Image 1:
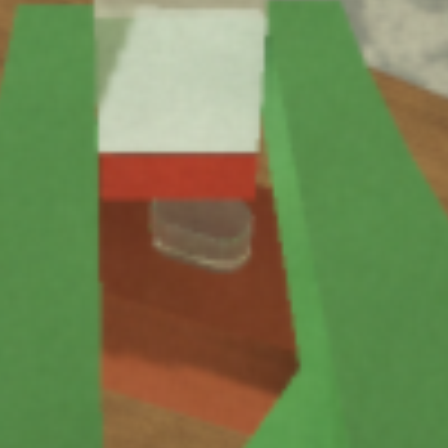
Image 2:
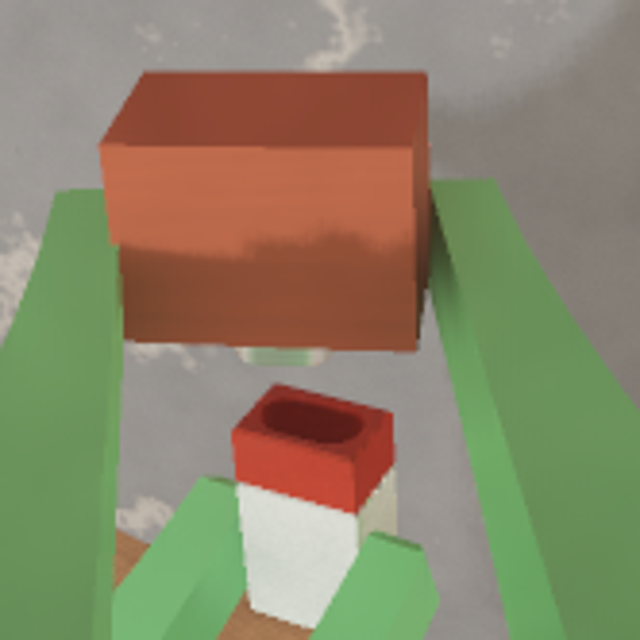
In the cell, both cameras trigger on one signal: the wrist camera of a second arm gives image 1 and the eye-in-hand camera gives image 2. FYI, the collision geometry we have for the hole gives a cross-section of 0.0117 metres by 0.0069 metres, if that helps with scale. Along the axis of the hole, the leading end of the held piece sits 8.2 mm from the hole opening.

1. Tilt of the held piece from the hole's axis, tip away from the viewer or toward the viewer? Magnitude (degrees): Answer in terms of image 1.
1.6° toward
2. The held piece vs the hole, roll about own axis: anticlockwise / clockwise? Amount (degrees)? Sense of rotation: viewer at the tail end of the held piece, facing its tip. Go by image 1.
19.3° anticlockwise
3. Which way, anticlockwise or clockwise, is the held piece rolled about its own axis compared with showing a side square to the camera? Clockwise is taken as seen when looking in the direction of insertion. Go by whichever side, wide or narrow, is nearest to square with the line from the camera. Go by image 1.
anticlockwise
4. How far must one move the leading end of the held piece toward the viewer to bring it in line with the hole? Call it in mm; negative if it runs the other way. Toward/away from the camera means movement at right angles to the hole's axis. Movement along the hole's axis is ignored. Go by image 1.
-0.1
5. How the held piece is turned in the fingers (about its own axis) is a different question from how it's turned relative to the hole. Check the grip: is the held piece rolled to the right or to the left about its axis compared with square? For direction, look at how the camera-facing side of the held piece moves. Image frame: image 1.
right
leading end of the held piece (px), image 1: (201, 210)
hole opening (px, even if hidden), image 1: (178, 160)
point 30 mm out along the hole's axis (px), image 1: (176, 321)
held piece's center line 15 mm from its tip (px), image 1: (199, 286)
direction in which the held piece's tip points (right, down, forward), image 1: [-0.03, -0.70, -0.72]
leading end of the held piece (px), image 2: (285, 351)
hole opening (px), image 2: (311, 419)
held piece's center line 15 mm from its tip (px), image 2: (277, 225)
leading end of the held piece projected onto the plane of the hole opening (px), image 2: (291, 414)
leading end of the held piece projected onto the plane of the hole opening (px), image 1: (203, 162)
